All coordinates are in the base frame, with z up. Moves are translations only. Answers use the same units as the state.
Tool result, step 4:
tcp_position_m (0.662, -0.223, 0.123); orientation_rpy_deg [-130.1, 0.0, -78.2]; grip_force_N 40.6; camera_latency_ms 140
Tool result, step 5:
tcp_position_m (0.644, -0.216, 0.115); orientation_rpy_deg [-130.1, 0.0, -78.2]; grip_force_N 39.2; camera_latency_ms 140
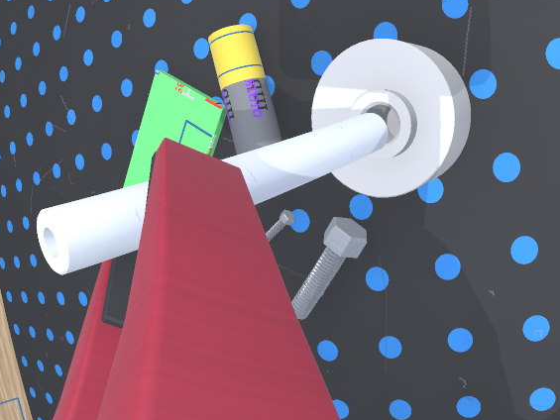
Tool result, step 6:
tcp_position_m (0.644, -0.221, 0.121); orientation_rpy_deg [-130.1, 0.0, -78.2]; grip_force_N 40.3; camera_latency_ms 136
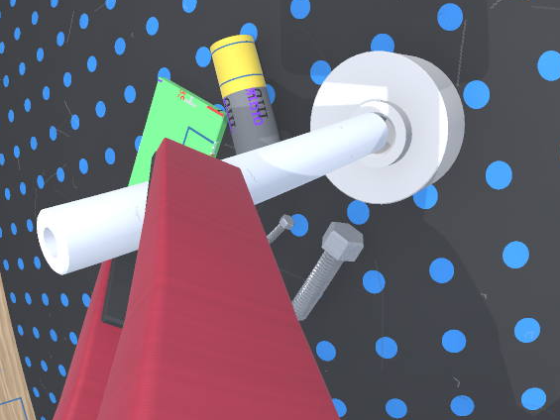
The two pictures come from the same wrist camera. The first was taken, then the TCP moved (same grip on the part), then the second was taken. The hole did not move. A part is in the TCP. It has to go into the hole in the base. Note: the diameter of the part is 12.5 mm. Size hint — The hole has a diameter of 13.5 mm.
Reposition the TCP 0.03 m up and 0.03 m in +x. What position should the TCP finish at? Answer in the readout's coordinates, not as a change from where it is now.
(0.674, -0.221, 0.151)
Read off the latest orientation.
[-130.1, 0.0, -78.2]
